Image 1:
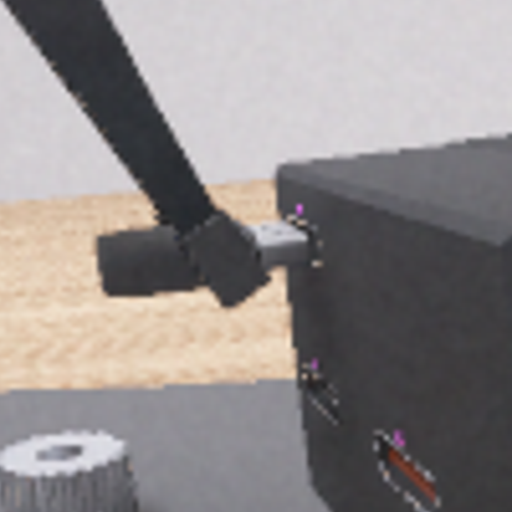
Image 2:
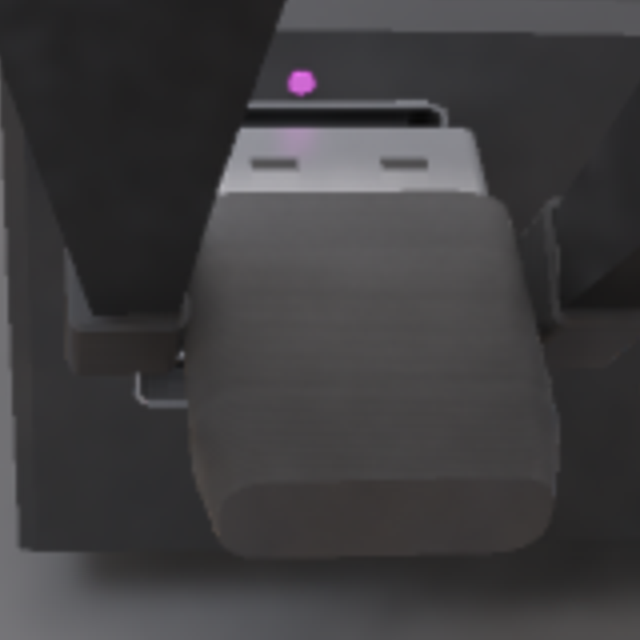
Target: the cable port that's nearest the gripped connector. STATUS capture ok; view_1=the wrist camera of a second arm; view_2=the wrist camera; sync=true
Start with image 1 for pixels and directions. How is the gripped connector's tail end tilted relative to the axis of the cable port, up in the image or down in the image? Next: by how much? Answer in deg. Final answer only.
0°

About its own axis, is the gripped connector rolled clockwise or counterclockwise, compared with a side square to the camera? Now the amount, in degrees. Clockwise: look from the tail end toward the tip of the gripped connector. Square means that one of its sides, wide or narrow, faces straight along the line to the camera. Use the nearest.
Clockwise, 9°

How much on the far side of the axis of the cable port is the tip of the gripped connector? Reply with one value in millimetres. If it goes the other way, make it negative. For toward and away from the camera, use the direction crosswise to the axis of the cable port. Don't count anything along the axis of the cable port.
-2.6

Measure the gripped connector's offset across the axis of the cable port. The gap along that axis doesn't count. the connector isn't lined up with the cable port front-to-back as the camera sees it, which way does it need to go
back, away from the camera
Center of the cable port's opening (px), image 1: (303, 239)
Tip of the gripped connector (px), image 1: (295, 242)
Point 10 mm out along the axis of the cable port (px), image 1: (252, 246)
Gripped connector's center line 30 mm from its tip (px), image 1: (138, 261)
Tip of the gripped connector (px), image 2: (330, 152)
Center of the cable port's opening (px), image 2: (295, 135)
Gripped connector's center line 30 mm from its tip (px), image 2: (375, 436)
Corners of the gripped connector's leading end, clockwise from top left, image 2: (187, 126), (476, 126), (466, 177), (184, 179)
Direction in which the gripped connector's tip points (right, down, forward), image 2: [-0.02, -0.78, 0.63]
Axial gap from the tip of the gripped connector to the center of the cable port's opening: 2.1 mm
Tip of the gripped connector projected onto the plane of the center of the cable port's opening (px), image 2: (327, 135)
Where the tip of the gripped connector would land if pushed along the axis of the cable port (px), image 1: (306, 241)
